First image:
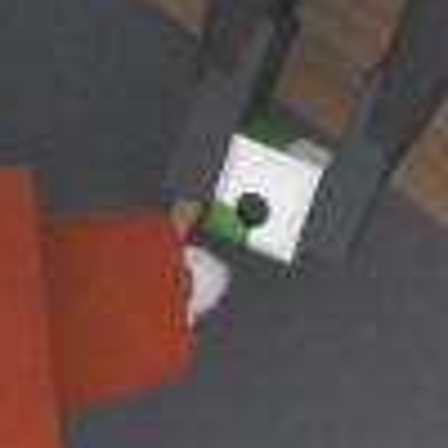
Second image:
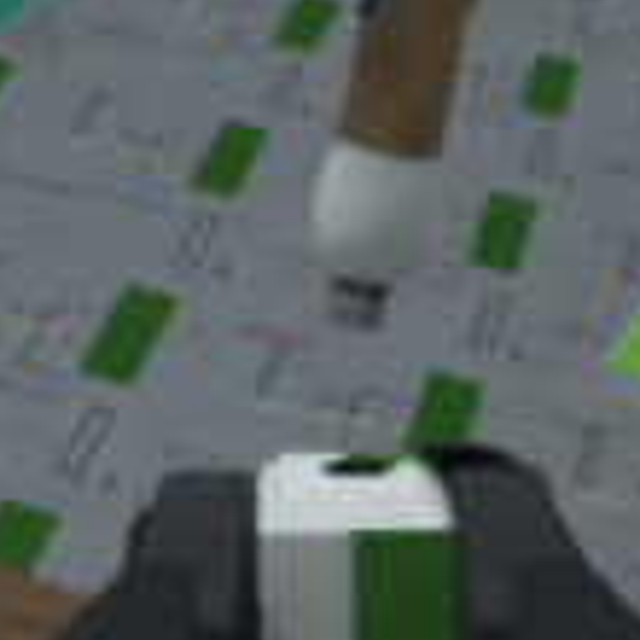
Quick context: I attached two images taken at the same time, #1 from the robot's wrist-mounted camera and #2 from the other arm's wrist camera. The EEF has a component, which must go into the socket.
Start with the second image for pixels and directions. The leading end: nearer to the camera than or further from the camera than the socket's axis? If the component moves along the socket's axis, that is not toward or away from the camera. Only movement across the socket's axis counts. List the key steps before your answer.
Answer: The second image: leading end at (353, 319), socket at (357, 467)
The first image: leading end at (215, 275), socket at (252, 210)
Let g be the gap along the axis, d the offset away from the second image's camera, and s the offset to the right in the second image
s ≈ -0.2 mm
In the second image it looks 13.6 mm out along the axis: 0.96 g + 0.28 d = 13.6
In the first image it looks 11.7 mm out along the axis: 0.35 g + 0.83 d + 0.43 s = 11.7
Solving: g = 11.4 mm, d = 9.4 mm
=> further
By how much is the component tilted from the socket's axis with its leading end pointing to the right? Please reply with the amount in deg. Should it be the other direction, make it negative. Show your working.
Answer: Leading end at (353, 319)
20 mm back along its center line: (396, 109)
If it were straight, that would be at (349, 102)
The difference has a component of 46.3 px to the right
At about 11.15 px/mm, that's 46.3 / 11.15 = 4.2 mm
Its back end leans asin(4.2 / 20) = 12° that way, so its leading end points to the left
=> -12
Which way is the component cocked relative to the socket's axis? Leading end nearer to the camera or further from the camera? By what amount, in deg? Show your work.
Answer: If it were straight, the component would be seen about 79° from end-on
It's seen about 73° from end-on
Its back end leans 79 - 73 = 6° nearer to the camera, so its leading end points further from the camera
=> 6° further
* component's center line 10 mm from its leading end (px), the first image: (187, 280)
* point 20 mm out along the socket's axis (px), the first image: (217, 238)
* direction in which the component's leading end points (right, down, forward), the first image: [0.28, -0.11, 0.95]
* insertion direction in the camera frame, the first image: [0.14, -0.30, 0.94]
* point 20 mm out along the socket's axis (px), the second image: (354, 243)
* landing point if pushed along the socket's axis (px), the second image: (354, 439)
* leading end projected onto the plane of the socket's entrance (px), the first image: (234, 257)
